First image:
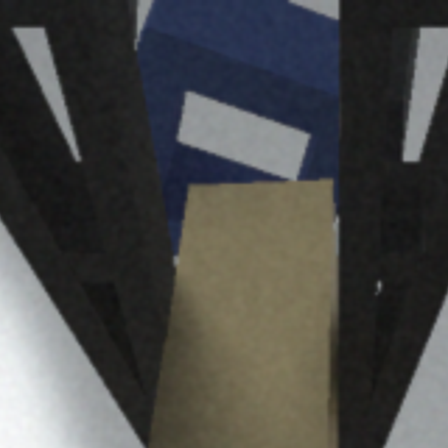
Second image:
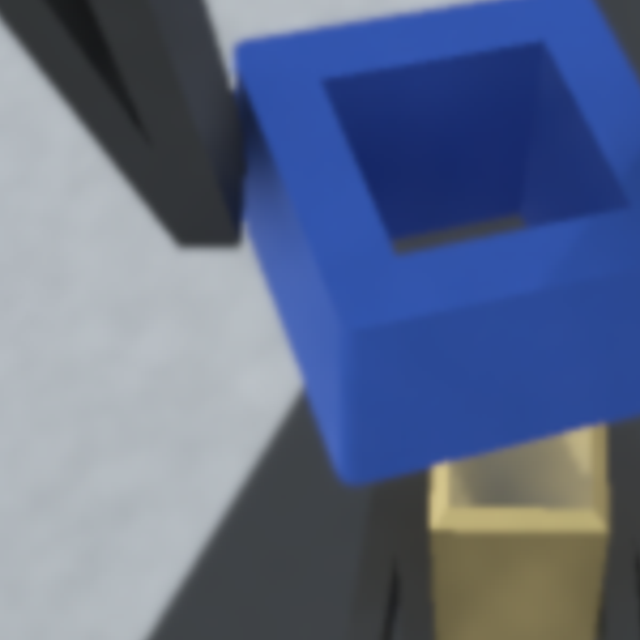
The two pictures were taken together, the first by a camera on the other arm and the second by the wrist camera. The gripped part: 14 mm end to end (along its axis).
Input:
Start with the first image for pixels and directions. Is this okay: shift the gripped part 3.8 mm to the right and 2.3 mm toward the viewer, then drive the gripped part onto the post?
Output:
Not yet. Tilt the gripped part's back end 4.2° to the left, pivoting on its leading end. Twist it 20.4° clockwise, as seen from its back end. Then make that move, and guide it straight on.

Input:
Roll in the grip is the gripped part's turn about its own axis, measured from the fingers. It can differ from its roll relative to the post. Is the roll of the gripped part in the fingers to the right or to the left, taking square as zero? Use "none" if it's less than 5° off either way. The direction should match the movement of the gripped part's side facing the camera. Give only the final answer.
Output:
Right

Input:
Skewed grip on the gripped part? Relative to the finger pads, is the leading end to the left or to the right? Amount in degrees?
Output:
Left, 7.8°
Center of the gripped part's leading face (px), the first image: (233, 178)
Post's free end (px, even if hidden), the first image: (268, 239)
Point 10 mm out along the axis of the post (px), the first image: (273, 177)
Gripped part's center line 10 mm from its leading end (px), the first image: (246, 124)
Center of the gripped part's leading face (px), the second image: (457, 312)
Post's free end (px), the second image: (520, 448)
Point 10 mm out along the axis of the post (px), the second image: (523, 357)
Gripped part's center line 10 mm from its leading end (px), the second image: (468, 197)
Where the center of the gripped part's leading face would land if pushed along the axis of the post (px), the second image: (459, 430)
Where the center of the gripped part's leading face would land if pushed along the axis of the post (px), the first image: (224, 255)

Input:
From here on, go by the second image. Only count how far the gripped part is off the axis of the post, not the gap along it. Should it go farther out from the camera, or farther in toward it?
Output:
Farther in toward the camera, 1.4 mm.

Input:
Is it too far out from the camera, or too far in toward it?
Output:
Too far out from the camera, 1.4 mm.
